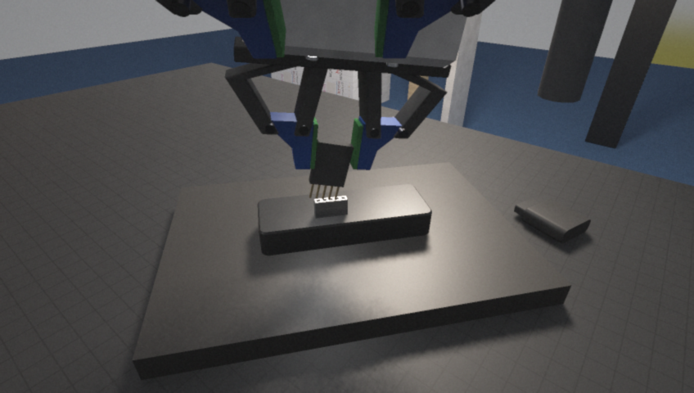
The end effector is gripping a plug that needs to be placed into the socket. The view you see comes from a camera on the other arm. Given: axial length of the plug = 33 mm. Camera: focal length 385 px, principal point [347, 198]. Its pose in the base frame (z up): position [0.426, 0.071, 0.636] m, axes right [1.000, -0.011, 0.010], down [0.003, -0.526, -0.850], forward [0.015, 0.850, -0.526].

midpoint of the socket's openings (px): [330, 199]
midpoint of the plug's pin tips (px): [322, 198]
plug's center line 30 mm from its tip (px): [334, 147]
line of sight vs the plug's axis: 61.5°
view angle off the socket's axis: 58.1°
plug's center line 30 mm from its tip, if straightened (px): [321, 147]
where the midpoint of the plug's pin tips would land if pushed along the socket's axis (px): [322, 203]
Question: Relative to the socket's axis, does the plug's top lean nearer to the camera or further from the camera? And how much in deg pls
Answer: further, 2.6°
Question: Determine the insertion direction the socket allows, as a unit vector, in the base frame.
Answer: [0.00, 0.00, -1.00]
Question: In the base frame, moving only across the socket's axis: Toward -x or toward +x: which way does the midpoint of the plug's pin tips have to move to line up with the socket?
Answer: +x
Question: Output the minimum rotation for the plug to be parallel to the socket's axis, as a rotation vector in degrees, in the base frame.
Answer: [3, -13, 0]
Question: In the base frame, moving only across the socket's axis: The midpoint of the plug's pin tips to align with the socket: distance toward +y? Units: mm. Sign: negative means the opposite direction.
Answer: +3.9
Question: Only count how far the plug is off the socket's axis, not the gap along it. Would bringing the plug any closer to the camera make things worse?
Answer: Yes
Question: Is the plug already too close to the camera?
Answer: Yes
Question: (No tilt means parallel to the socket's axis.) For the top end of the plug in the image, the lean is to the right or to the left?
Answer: right
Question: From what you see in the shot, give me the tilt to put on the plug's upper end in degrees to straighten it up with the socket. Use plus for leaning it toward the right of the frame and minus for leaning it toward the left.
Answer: -12.9°
